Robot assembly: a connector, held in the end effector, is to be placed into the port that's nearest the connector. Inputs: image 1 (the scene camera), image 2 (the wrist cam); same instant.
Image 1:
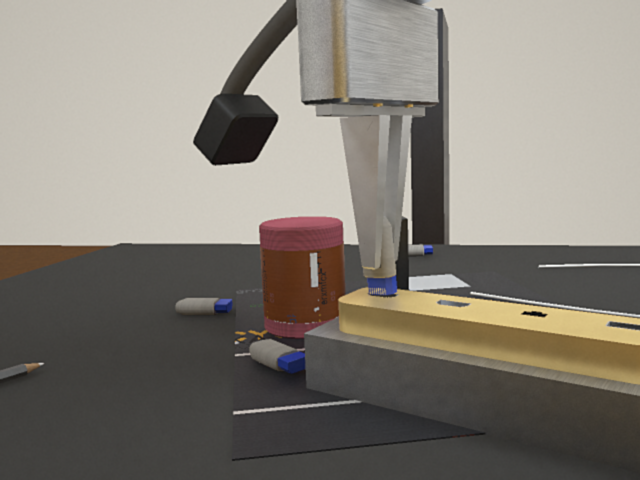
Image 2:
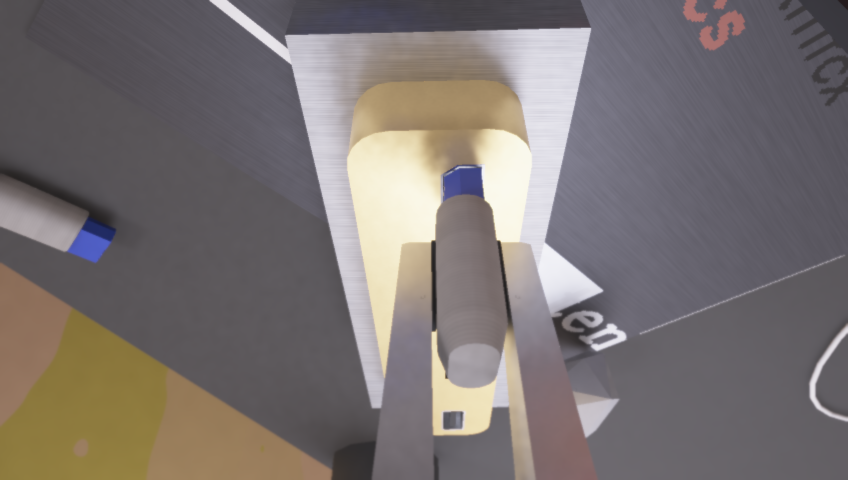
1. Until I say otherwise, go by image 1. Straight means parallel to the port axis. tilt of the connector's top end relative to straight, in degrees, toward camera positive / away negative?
-2°
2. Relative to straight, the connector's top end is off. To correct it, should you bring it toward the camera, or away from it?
toward
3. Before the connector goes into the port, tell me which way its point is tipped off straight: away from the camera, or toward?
Toward
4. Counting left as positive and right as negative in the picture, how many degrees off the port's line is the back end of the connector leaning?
4°
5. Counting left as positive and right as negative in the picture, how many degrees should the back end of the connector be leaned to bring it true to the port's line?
-4°
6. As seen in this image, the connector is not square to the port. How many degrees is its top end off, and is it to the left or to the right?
4 degrees, to the left
